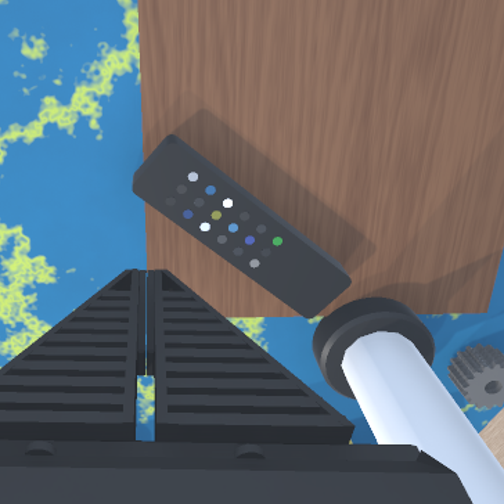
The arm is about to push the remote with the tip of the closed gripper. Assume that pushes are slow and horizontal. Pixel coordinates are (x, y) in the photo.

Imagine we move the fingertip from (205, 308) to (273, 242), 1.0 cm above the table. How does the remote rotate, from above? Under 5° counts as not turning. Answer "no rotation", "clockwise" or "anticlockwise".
anticlockwise
